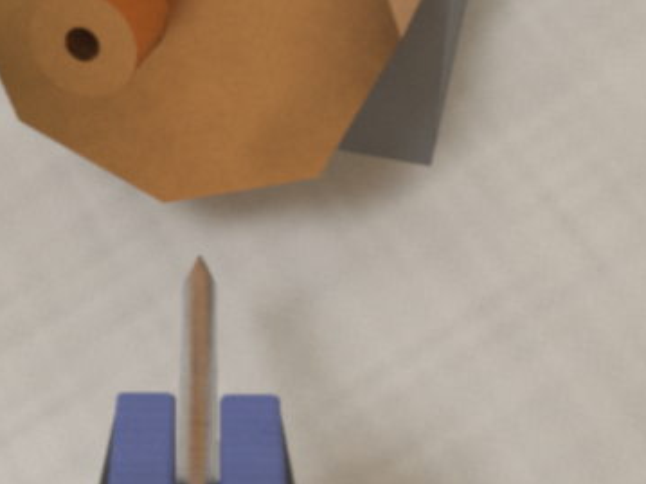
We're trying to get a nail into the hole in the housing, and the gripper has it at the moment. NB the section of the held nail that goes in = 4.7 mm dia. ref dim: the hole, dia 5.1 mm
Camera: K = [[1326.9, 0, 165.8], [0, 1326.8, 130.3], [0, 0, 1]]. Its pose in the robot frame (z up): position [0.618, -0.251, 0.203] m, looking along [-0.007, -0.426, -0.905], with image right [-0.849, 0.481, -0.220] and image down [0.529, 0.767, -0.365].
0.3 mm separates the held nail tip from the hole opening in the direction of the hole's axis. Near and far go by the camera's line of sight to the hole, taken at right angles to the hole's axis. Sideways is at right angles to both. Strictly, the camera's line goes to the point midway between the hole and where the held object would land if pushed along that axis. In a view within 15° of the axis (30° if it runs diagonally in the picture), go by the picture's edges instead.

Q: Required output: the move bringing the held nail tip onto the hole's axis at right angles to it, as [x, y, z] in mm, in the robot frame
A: [-1.7, -25.6, 23.1]
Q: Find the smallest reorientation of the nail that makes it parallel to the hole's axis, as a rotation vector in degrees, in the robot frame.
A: [8, 9, -14]
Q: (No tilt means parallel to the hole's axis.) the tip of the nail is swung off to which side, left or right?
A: left
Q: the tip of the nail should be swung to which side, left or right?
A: right
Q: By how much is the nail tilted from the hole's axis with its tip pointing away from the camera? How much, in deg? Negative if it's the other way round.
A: 10
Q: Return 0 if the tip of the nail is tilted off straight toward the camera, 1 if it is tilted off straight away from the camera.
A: 1
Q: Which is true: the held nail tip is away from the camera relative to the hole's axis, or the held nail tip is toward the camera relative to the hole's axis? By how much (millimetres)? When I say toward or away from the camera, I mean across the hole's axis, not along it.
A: Away, 17.0 mm
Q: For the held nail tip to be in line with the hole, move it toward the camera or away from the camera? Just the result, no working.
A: Toward
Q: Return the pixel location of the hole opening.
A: (82, 44)
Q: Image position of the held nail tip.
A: (199, 257)
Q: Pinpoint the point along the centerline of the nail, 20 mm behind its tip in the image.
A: (198, 348)
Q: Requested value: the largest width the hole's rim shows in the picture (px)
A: 39 px
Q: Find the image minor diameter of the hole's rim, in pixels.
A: 32 px
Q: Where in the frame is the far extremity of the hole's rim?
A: (73, 57)
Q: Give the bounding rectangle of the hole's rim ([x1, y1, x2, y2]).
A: [64, 26, 100, 61]
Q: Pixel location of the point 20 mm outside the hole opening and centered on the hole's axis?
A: (16, 113)
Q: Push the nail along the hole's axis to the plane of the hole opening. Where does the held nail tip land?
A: (200, 256)
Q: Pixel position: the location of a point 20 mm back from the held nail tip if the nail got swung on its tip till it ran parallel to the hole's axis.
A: (149, 343)
